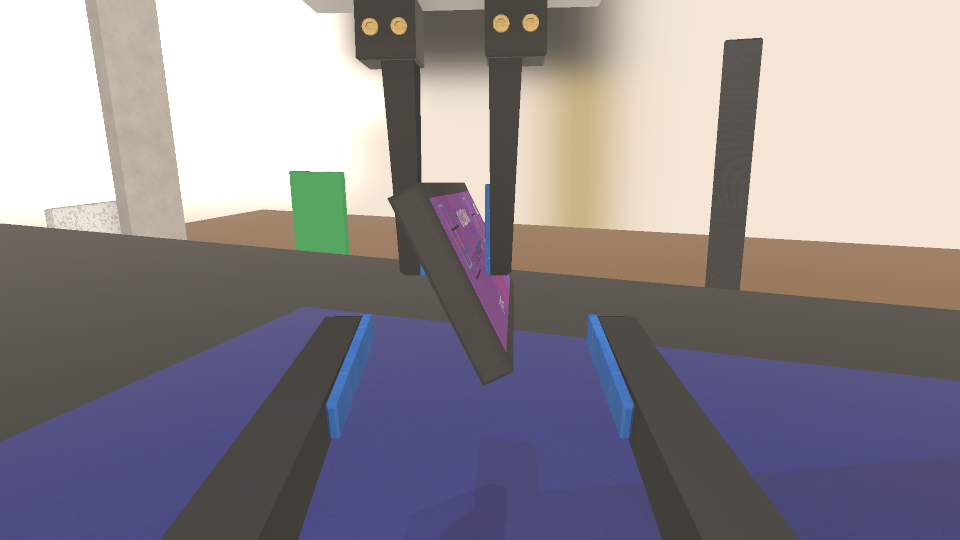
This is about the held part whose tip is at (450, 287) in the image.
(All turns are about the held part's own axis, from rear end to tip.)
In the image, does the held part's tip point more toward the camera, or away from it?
Toward

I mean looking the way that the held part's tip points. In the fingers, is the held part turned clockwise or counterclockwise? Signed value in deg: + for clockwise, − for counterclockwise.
26

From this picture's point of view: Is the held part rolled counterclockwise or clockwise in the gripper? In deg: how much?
Counterclockwise, 26°
